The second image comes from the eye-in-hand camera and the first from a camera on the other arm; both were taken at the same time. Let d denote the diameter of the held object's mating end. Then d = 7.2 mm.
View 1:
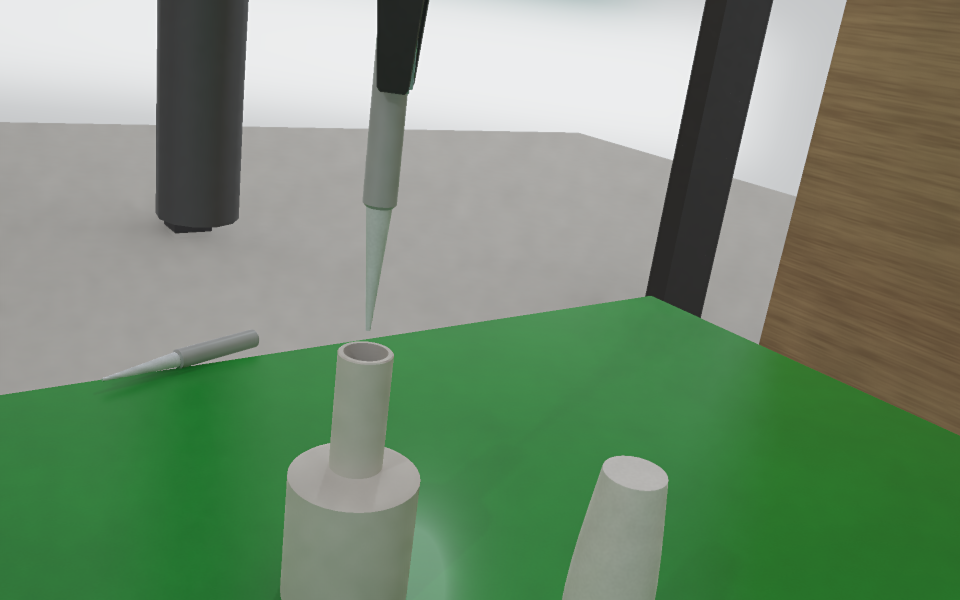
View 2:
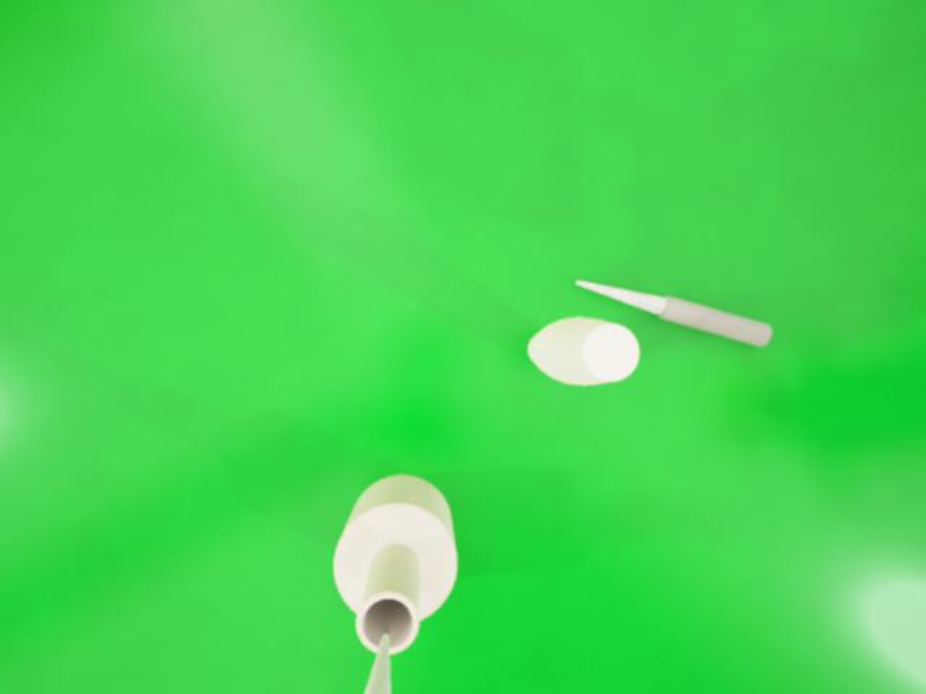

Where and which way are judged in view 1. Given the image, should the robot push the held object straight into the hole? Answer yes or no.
Yes. It's lined up and straight, so guide it straight in.
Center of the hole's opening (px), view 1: [366, 351]
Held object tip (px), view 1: [368, 330]
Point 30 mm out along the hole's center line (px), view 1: [375, 252]
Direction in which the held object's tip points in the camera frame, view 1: [-0.13, 0.93, 0.33]
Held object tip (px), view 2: [385, 636]
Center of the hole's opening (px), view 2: [387, 623]
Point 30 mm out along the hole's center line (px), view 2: [378, 691]
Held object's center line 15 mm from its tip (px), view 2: [381, 670]
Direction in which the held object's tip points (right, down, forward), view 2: [-0.07, 0.02, 1.00]
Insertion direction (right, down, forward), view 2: [-0.07, 0.02, 1.00]
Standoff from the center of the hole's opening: 6.8 mm
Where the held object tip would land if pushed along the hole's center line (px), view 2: [387, 623]
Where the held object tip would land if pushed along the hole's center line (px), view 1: [366, 351]
